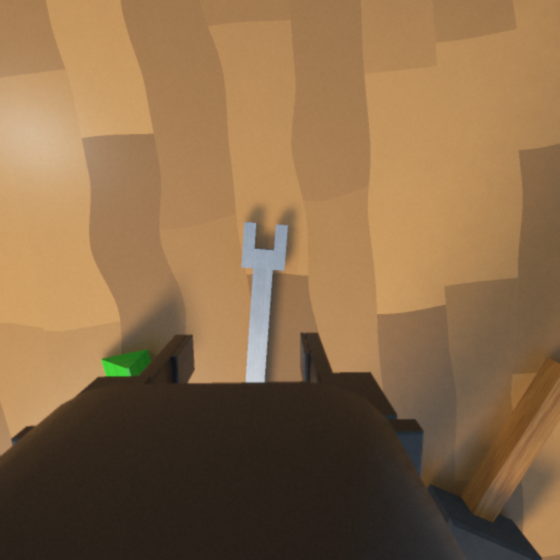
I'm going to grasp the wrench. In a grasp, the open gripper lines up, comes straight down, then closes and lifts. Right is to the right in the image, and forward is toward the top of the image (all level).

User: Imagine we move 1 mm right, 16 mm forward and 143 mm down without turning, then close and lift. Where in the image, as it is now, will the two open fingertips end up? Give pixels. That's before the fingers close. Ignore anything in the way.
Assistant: [233, 270] and [289, 269]

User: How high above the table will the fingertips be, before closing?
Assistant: 16 mm

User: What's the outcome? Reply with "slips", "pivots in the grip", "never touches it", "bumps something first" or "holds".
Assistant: never touches it

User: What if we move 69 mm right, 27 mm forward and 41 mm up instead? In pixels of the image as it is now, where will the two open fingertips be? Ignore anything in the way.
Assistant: [385, 316] and [533, 314]

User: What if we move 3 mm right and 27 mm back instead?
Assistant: [203, 409] and [306, 407]

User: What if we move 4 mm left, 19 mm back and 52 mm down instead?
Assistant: [209, 350] and [287, 348]

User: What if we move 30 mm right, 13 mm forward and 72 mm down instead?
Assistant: [266, 290] and [339, 289]

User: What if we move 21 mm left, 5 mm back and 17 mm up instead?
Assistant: [130, 380] and [248, 378]

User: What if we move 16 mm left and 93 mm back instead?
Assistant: [167, 539] and [264, 537]

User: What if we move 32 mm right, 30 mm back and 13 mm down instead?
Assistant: [268, 400] and [363, 399]

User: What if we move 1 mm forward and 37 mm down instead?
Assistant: [209, 324] and [295, 323]
